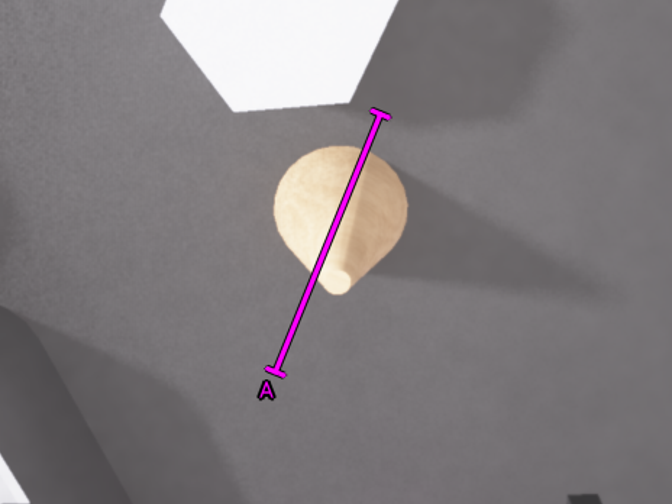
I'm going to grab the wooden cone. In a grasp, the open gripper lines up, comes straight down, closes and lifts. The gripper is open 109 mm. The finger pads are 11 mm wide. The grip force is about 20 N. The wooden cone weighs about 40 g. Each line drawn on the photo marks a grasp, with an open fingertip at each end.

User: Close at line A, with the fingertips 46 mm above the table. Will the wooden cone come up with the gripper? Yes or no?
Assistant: Yes
